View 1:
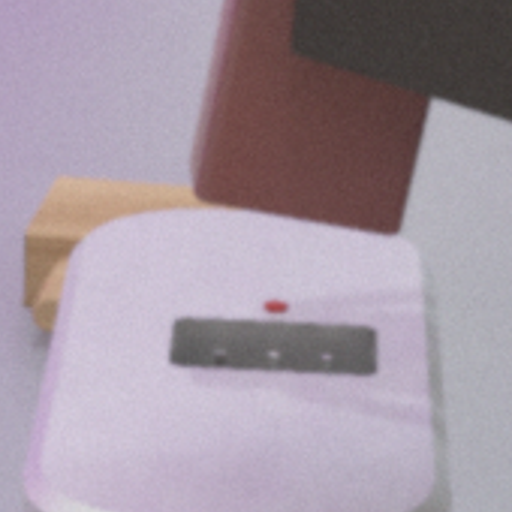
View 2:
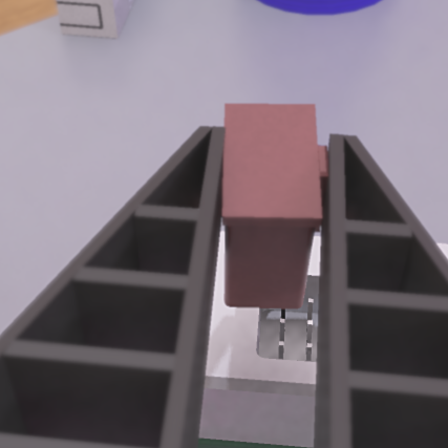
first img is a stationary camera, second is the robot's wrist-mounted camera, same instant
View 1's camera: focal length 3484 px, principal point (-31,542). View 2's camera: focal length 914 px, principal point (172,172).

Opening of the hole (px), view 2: (296,315)
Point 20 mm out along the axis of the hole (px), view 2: (301,227)
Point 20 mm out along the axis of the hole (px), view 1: (287,97)
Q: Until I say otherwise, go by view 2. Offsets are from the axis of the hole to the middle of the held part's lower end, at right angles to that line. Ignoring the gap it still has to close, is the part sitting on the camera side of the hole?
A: Yes
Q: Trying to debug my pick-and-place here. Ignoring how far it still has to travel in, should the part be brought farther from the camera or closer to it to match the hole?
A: Farther
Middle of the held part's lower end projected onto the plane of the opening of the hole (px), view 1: (282,369)
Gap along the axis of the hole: 13.6 mm
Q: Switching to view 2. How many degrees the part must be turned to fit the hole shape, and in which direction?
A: 4.3° clockwise
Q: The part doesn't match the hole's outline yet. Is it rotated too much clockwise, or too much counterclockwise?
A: It's rotated too much counterclockwise.
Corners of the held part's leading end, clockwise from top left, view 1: (187,162), (387,198), (400,240), (193,202)
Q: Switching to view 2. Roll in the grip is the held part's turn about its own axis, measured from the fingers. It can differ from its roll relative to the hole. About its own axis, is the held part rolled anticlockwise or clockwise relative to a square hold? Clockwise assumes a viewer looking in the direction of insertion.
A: Anticlockwise
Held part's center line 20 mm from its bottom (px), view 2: (269,178)
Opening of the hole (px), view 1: (273,345)
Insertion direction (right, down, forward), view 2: [0.06, 0.71, 0.70]
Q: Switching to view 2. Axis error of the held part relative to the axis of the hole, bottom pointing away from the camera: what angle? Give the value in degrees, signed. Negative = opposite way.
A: 9.3
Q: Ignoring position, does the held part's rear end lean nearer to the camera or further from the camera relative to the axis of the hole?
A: Nearer
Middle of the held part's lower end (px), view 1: (292,200)
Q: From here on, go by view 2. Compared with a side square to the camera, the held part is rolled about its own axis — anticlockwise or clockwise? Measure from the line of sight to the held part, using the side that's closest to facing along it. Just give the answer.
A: Anticlockwise
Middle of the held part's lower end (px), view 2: (262,260)
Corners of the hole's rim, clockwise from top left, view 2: (262,272), (335,276), (334,363), (255,357)
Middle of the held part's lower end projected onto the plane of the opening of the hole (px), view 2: (262,317)
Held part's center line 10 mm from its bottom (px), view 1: (321,72)
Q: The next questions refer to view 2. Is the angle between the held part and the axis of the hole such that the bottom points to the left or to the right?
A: Left
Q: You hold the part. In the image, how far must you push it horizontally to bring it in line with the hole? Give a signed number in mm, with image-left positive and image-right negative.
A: -5.2 mm
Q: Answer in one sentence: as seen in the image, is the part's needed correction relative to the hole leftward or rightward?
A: Its needed correction is rightward.
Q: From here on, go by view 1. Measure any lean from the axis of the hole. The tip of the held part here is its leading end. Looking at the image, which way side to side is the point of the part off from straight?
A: Left
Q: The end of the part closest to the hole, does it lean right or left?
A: It leans left.
